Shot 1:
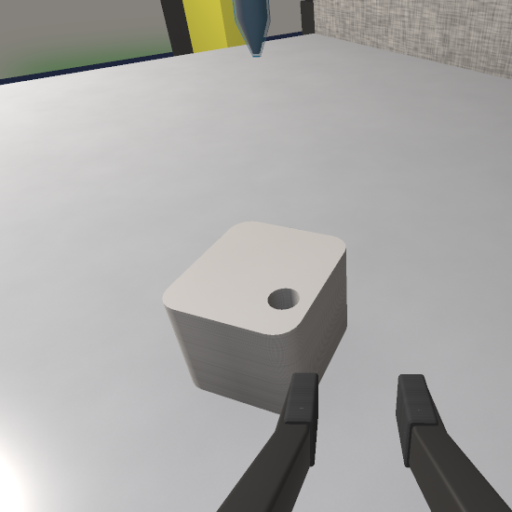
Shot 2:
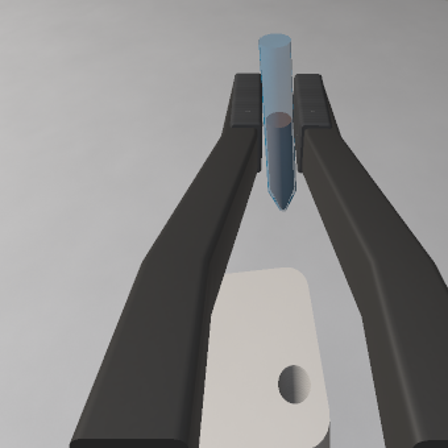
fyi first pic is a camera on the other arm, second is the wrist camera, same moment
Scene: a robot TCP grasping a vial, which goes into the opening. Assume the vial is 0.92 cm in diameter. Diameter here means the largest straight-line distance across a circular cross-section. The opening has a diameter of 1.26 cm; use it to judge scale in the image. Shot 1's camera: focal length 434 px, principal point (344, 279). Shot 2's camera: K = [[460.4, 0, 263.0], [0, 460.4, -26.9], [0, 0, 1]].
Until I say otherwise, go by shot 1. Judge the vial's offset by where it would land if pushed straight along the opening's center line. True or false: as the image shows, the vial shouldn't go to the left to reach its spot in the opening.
False
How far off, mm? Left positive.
-2 mm
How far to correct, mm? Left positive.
2 mm
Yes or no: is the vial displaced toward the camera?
No
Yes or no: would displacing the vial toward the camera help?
Yes
